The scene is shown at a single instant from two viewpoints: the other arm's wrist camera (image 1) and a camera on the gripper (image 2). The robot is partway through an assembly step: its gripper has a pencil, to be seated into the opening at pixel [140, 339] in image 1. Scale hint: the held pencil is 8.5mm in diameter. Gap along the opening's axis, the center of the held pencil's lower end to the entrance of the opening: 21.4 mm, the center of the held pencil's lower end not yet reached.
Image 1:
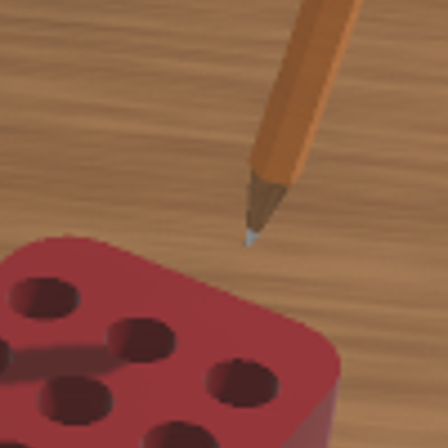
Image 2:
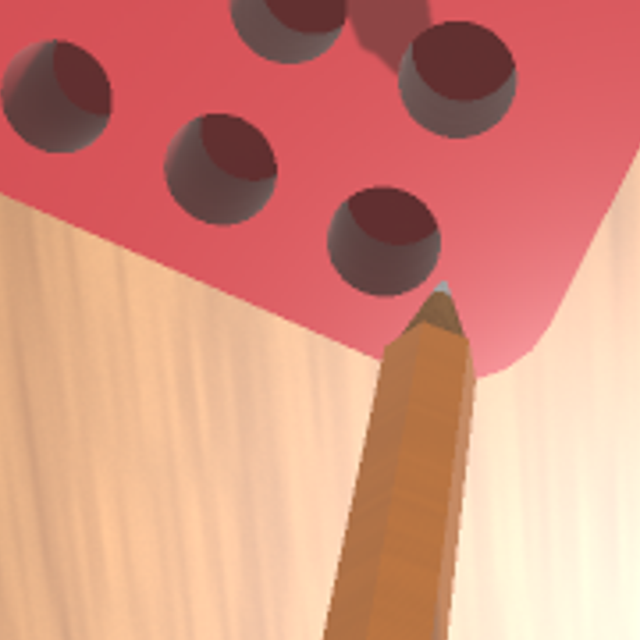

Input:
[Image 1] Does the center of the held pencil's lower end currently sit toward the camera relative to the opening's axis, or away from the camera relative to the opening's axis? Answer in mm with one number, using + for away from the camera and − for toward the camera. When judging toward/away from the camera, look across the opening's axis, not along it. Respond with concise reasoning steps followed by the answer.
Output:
Leading end at [247, 245], opening at [140, 339]
Gap along the axis ≈ 21.4 mm
Pushed straight in, it lands at [235, 353]
Its miss has a component of 5.0 px toward the camera
Scale that way ≈ 3.74 px/mm
Offset = 5.0 / 3.74 = 1.3 mm
Final answer: -1.3

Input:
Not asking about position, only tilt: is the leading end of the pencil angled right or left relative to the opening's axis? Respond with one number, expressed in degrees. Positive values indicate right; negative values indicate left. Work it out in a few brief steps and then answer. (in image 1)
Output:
Leading end at [247, 245]
30 mm back along its center line: [301, 89]
If it were straight, that would be at [267, 80]
The difference has a component of 35.5 px right
At about 6.73 px/mm, that's 35.5 / 6.73 = 5.3 mm
Its rear end leans asin(5.3 / 30) = 10° that way, so its leading end points left
Final answer: -10

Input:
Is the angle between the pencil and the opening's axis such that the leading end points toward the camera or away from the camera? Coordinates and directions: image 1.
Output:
Away
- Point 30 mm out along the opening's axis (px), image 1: [153, 186]
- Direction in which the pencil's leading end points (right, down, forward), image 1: [-0.28, 0.79, 0.54]
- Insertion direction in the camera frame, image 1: [-0.11, 0.84, 0.53]
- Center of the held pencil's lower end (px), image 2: [443, 285]
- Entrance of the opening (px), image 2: [457, 80]
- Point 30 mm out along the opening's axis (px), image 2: [443, 140]
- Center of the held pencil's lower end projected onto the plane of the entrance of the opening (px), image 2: [453, 226]

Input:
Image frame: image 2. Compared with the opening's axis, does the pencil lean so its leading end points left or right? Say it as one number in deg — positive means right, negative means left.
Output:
1

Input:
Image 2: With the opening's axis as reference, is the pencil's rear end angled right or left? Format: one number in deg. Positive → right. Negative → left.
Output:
-1
